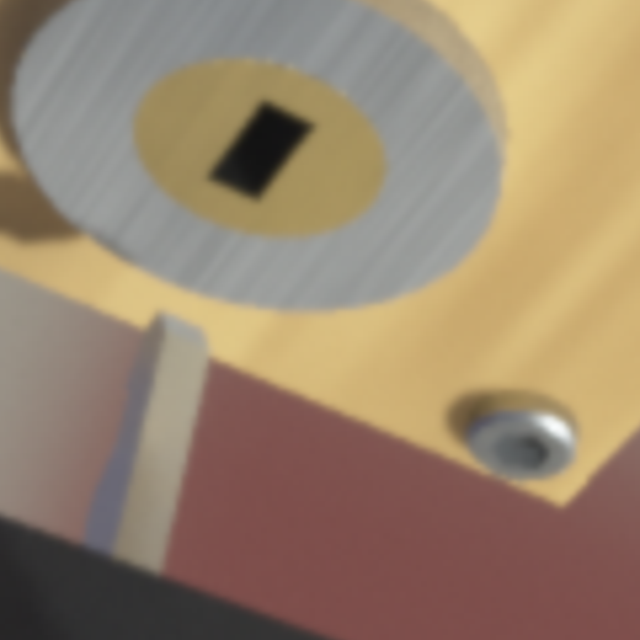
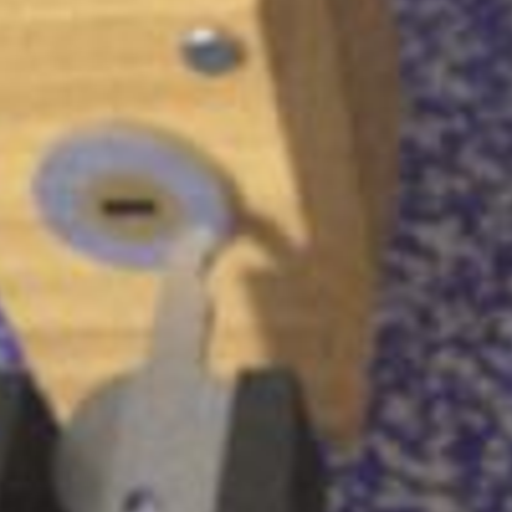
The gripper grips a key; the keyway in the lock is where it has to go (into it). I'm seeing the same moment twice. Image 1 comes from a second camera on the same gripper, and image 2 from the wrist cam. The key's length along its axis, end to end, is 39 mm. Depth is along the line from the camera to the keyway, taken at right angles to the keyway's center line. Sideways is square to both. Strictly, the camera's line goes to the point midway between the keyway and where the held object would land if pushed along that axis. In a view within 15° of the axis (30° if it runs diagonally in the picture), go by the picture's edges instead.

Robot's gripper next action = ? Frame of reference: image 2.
Shift the key 8.8 mm left and 4.1 mm farther from the camera. Then push it straight in.

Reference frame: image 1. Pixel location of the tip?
(173, 328)

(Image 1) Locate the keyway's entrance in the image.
(260, 150)

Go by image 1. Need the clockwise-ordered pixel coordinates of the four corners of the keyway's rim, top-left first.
(262, 98), (317, 123), (258, 201), (205, 177)

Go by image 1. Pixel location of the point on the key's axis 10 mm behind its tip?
(137, 482)

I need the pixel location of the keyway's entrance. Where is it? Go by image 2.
(129, 207)

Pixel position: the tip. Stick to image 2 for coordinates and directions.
(203, 232)

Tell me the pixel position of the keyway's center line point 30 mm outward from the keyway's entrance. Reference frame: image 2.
(74, 429)

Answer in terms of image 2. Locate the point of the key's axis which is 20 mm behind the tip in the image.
(171, 383)

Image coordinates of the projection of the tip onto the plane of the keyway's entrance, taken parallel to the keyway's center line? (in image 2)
(209, 203)

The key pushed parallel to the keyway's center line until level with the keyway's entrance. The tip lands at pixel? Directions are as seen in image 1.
(188, 264)
